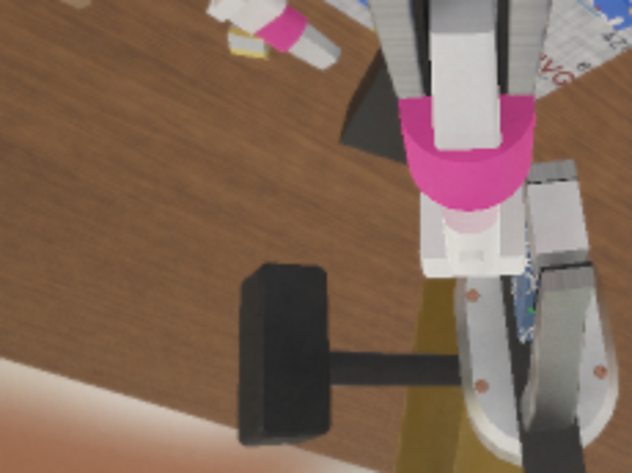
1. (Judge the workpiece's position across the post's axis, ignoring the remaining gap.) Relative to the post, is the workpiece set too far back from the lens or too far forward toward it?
Too far forward toward the lens, 5 mm.
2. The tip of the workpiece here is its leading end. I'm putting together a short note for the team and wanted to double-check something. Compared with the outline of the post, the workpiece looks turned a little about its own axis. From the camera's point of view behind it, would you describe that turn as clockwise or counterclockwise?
Clockwise
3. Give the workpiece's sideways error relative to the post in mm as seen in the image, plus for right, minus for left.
-19 mm
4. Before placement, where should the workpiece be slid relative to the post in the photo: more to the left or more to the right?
It should be slid more to the right.
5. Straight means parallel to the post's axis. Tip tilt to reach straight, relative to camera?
8° away from the camera.
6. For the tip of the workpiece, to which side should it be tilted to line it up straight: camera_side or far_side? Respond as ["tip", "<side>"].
["tip", "far_side"]
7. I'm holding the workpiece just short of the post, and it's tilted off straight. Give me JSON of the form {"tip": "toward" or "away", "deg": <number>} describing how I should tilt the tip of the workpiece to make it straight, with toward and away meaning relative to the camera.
{"tip": "away", "deg": 8}
